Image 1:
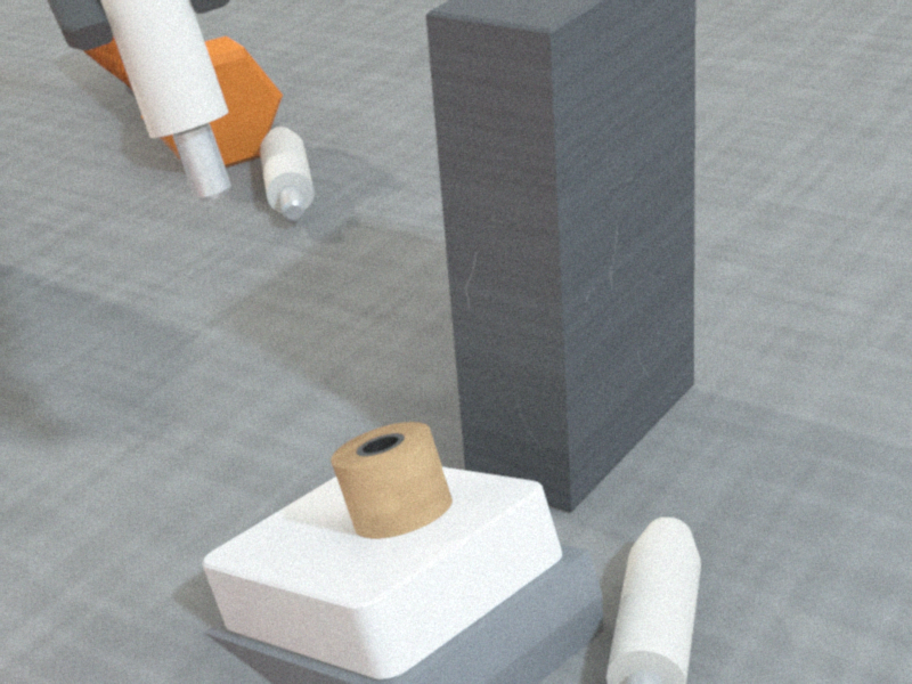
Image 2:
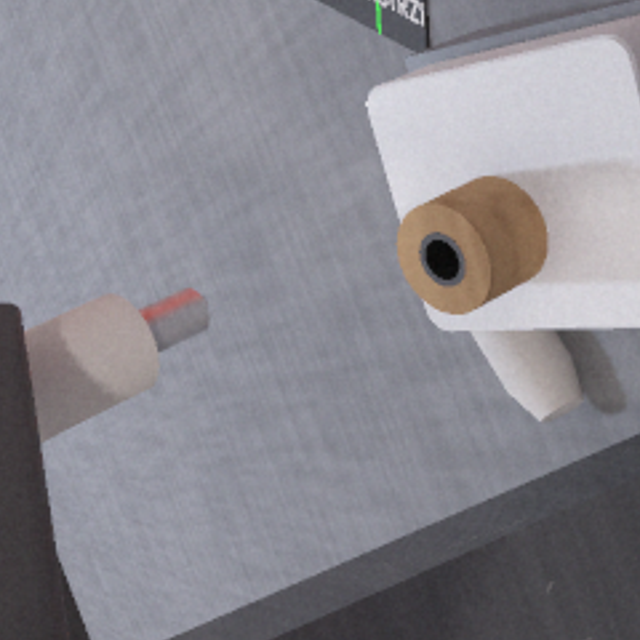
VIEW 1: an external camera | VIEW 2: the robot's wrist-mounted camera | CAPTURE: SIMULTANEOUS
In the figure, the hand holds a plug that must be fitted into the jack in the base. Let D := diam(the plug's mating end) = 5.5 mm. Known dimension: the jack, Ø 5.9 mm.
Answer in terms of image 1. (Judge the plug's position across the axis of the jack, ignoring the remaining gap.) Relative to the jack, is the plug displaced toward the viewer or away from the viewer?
Toward the viewer

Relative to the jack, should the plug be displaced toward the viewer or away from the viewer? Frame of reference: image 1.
Away from the viewer

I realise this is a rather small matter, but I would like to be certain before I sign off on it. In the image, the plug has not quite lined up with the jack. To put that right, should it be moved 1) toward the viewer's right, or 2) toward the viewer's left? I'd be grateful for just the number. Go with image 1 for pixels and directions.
1

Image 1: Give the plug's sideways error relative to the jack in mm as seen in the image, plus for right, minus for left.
-11 mm
